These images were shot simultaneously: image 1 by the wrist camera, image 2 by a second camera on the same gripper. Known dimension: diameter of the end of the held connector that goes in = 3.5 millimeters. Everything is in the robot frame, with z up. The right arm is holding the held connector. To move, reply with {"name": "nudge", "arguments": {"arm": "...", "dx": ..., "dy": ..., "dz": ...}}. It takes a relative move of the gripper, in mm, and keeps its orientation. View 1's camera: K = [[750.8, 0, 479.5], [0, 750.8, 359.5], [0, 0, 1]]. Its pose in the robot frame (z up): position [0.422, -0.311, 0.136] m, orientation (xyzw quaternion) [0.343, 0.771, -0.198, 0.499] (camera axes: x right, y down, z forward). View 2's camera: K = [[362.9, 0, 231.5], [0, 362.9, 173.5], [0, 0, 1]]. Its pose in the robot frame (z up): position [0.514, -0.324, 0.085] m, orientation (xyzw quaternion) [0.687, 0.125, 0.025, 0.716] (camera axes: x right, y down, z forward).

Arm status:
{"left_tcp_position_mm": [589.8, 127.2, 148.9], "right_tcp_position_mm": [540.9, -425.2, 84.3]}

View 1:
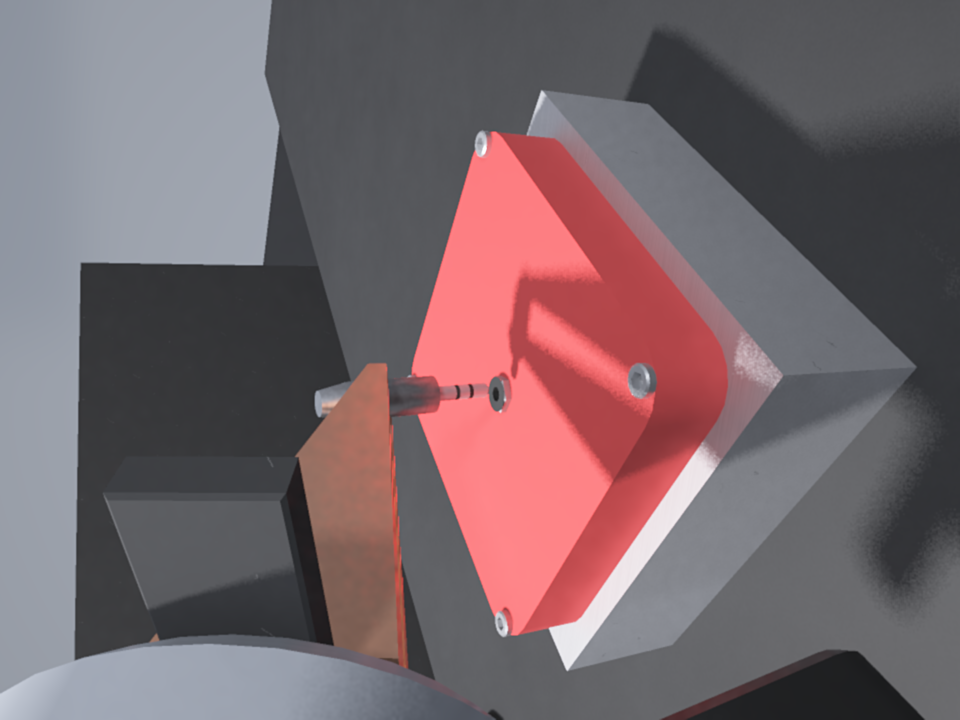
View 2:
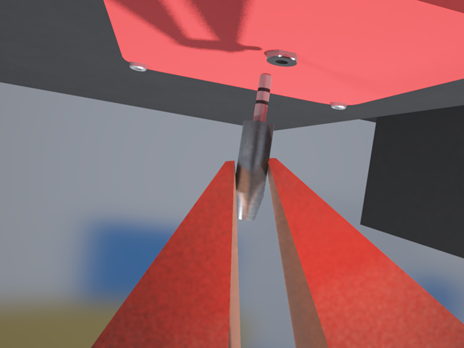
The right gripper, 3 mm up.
{"name": "nudge", "arguments": {"arm": "right", "dx": 0.0, "dy": 0.0, "dz": 3.0}}
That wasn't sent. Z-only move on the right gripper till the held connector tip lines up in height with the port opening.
{"name": "nudge", "arguments": {"arm": "right", "dx": 0.0, "dy": 0.0, "dz": -5.1}}
